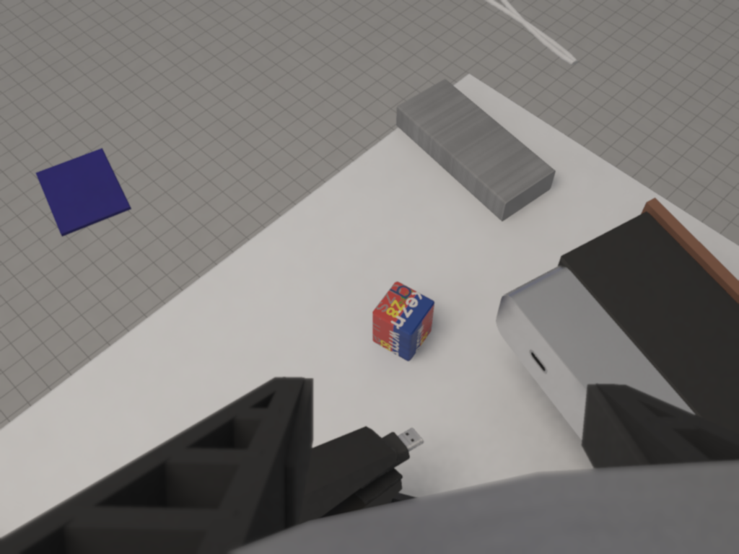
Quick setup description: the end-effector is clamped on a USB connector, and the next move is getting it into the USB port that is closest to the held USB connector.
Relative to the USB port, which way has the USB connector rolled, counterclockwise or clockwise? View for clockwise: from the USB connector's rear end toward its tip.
counterclockwise
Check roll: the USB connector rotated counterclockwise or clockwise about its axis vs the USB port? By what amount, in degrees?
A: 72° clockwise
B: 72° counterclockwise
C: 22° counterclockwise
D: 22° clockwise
C
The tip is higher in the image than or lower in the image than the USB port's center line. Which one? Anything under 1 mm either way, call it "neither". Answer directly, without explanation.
lower
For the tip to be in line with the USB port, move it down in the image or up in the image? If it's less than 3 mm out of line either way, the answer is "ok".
ok
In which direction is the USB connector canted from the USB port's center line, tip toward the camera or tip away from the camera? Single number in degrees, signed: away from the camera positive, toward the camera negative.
0
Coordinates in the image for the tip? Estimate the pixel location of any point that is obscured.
(418, 434)
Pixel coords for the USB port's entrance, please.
(538, 361)
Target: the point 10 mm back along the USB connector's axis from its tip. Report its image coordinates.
(394, 448)
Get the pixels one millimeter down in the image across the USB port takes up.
2.7
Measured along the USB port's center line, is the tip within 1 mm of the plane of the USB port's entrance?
no
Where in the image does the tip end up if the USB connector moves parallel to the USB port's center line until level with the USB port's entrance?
(541, 365)
